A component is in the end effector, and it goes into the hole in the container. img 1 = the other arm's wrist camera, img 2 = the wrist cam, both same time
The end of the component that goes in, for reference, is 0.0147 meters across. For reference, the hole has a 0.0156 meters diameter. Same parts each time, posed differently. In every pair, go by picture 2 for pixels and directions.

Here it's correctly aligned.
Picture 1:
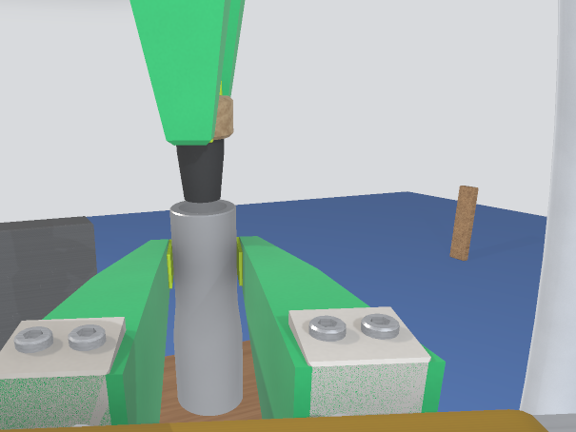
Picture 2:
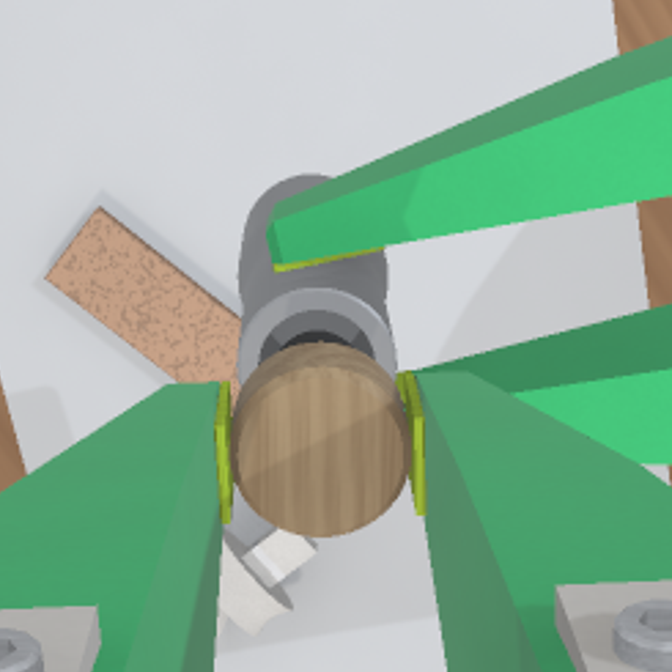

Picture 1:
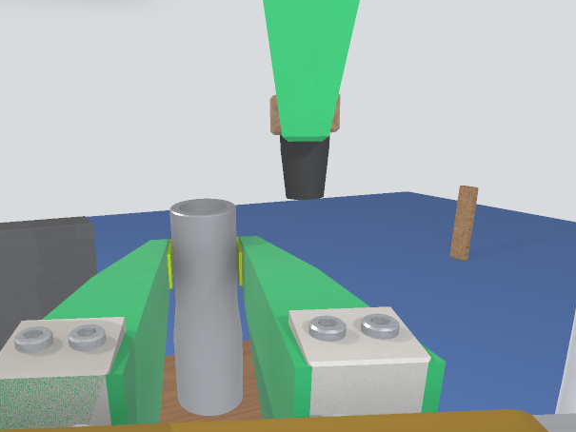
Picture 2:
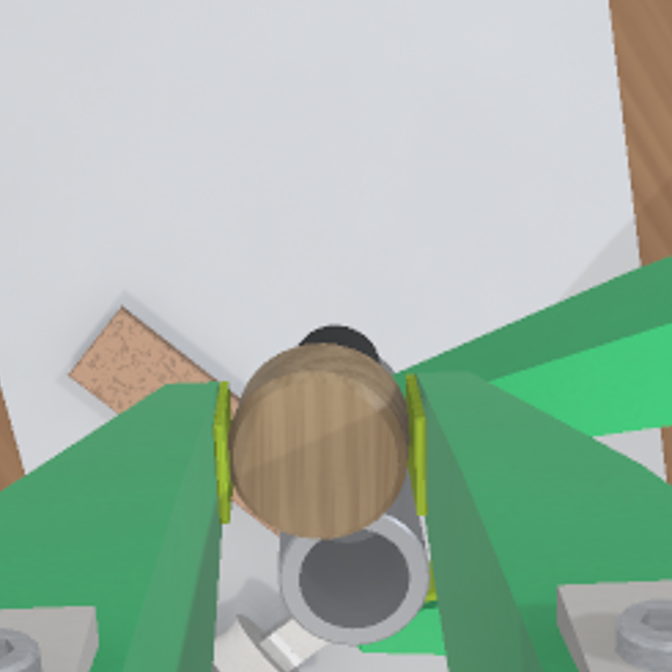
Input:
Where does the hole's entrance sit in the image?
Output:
x=354, y=579
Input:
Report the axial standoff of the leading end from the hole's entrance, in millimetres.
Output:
3.0
